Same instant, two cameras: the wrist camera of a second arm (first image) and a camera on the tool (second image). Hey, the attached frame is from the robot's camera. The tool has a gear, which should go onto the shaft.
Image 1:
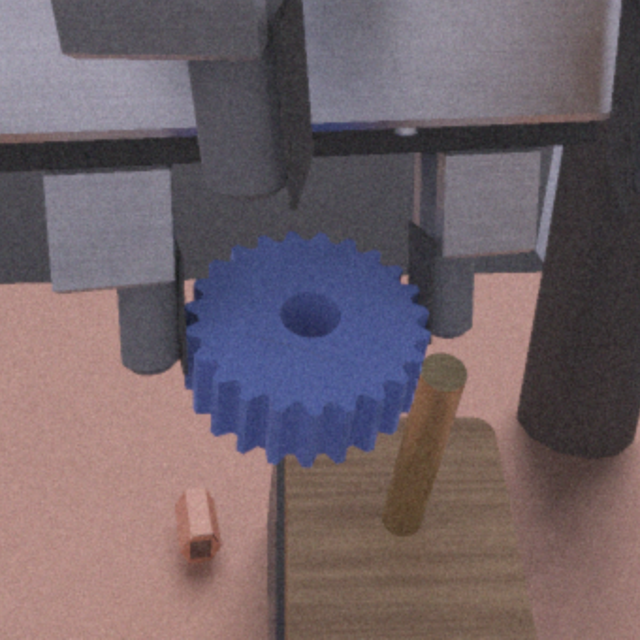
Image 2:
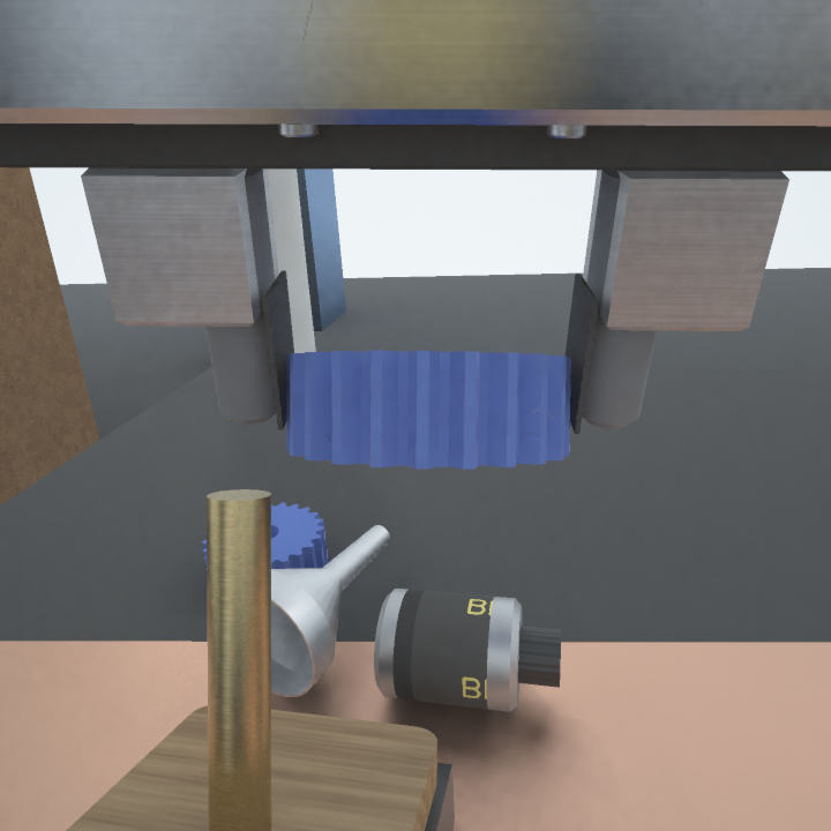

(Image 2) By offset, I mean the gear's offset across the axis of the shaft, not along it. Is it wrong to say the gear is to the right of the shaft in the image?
No
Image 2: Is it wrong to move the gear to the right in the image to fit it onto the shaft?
Yes
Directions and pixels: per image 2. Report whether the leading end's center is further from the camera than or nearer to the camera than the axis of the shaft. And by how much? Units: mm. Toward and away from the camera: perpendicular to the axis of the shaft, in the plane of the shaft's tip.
5 mm nearer
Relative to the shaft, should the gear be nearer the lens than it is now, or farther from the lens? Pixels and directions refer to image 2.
Farther
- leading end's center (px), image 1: (303, 367)
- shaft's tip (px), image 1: (443, 371)
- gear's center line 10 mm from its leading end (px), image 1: (307, 336)
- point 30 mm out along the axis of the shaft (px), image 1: (469, 282)
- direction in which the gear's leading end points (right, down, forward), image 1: [-0.18, 0.76, 0.62]
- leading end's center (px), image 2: (427, 450)
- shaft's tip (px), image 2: (239, 494)
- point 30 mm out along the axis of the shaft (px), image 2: (238, 329)
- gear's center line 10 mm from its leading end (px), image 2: (428, 394)
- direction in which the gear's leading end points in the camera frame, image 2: [-0.01, 1.00, 0.05]
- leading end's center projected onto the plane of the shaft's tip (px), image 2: (426, 497)
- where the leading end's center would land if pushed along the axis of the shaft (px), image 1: (299, 391)
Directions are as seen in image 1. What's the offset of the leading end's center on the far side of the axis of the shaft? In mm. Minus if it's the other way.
-14
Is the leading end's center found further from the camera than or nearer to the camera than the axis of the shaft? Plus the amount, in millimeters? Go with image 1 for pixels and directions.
14 mm nearer
